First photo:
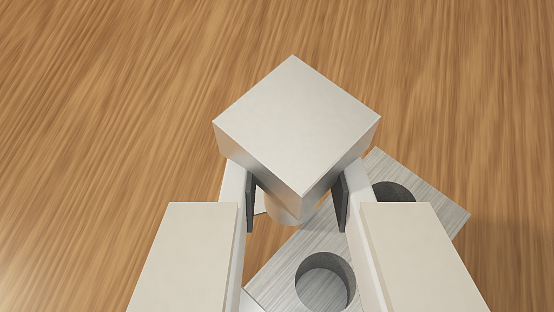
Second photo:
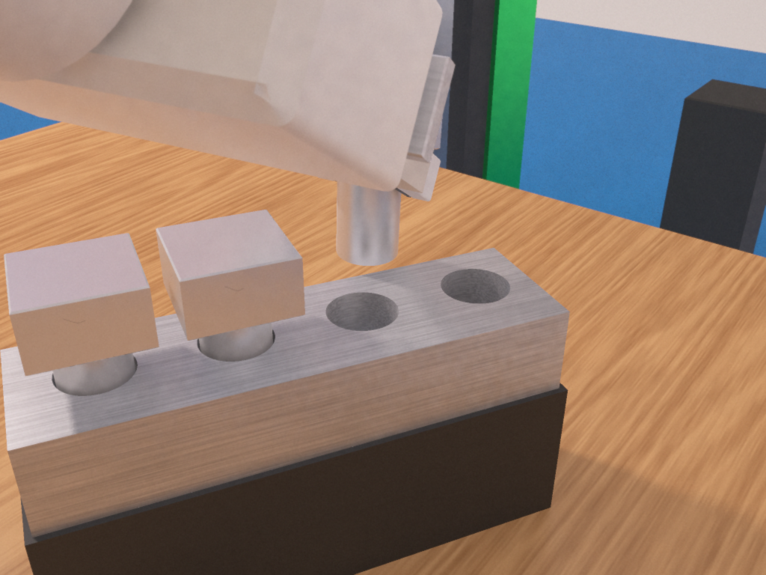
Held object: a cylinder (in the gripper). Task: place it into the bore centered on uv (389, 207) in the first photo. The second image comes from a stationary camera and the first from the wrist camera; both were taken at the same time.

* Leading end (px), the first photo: [290, 200]
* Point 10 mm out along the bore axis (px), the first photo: [394, 197]
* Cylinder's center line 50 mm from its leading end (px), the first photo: [295, 138]
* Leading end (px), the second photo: [367, 250]
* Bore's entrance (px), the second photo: [475, 285]
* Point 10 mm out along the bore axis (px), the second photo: [477, 259]
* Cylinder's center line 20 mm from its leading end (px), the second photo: [368, 198]
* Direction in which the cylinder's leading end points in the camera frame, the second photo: [-0.04, 0.86, 0.52]
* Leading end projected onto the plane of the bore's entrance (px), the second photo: [367, 259]
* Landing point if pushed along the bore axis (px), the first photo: [290, 203]
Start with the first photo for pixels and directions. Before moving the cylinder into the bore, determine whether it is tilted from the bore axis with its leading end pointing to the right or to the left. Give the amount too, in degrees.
Left, 1.9 degrees
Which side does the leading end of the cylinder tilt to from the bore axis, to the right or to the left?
Left
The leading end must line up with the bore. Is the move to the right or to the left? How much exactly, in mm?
Right, 39.3 mm
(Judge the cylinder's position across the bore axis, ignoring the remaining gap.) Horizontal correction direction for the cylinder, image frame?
right
